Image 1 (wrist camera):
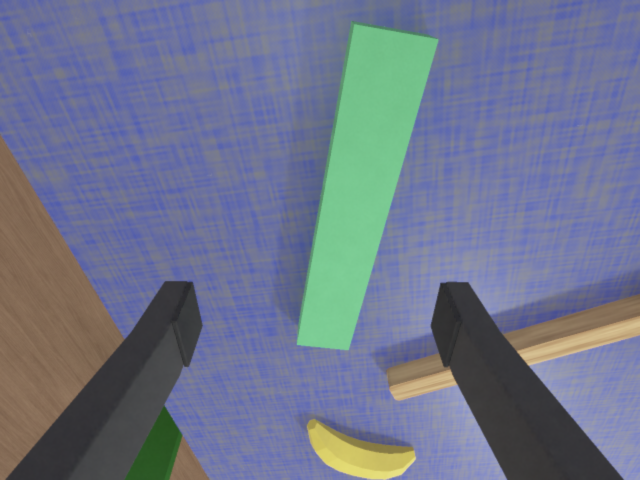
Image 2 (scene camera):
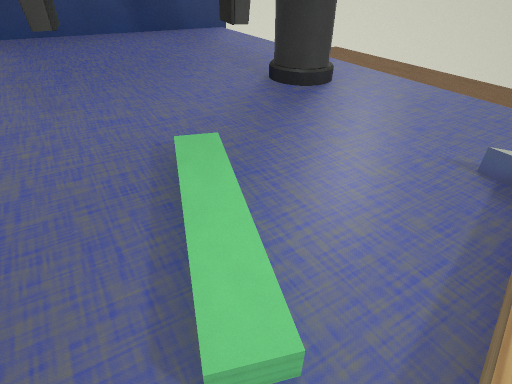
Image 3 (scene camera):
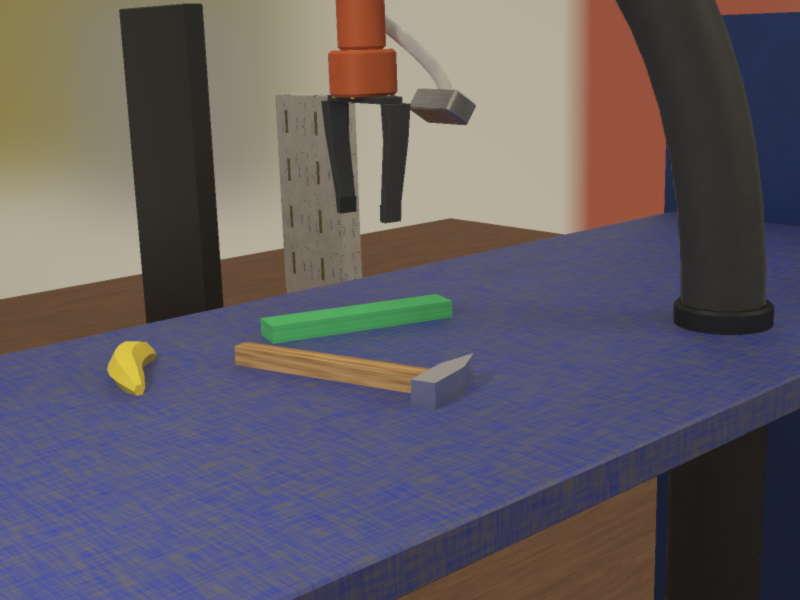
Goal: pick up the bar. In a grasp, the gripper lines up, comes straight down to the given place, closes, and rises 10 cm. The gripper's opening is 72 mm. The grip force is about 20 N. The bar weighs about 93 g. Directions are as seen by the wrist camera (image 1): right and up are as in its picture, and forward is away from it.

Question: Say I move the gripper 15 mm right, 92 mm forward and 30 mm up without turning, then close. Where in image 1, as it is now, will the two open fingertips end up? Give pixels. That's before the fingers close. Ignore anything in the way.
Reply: (280, 220) and (413, 220)

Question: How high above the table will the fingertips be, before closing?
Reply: 8 mm

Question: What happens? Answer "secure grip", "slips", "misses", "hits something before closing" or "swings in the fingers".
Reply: secure grip

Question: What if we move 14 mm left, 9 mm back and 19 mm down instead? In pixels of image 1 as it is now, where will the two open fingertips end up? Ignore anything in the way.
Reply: (139, 376) and (395, 376)

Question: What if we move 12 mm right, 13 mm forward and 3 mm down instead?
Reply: (247, 305) and (460, 306)
